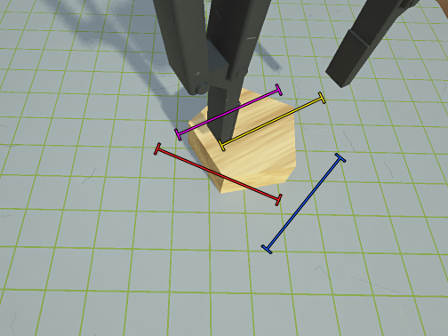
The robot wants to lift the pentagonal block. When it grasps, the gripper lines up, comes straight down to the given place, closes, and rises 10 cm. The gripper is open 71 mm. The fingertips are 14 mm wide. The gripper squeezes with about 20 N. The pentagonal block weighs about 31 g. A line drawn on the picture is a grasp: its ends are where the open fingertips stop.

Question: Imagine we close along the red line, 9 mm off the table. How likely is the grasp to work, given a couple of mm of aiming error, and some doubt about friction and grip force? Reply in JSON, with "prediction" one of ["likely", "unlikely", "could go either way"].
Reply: {"prediction": "unlikely"}
